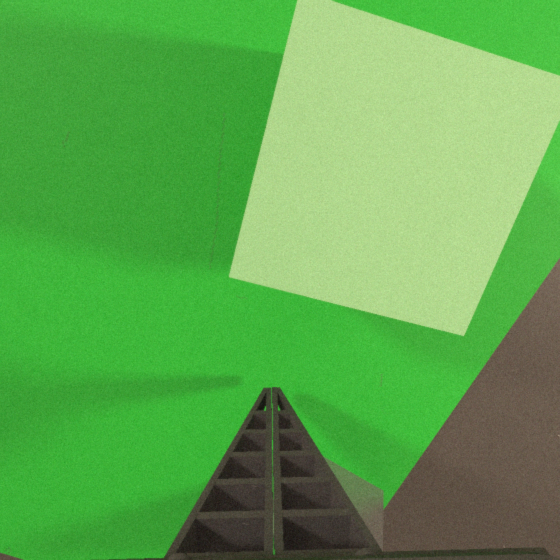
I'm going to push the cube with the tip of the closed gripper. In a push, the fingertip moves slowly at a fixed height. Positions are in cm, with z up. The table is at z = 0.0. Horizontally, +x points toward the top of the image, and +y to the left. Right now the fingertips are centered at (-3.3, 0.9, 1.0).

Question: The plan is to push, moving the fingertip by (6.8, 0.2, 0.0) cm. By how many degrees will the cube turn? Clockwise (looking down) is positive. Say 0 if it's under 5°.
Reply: 18

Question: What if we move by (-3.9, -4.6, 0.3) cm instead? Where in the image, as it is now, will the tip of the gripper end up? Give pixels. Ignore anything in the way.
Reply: (390, 483)
